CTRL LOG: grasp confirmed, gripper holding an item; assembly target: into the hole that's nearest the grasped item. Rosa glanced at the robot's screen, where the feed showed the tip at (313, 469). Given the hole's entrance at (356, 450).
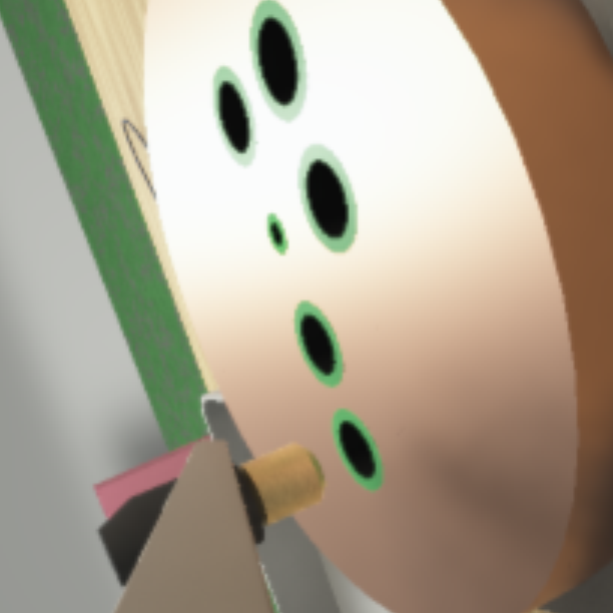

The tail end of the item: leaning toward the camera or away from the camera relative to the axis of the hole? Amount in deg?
Away, 2°
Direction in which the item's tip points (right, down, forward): [0.90, -0.38, 0.20]
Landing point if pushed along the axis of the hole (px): (366, 444)
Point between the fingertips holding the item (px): (219, 483)
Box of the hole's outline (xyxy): [338, 420, 375, 479]
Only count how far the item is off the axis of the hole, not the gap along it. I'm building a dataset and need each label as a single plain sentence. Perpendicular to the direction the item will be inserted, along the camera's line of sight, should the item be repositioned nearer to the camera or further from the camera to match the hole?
It should be repositioned further from the camera.
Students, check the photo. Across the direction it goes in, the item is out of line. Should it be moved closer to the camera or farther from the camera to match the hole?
Farther
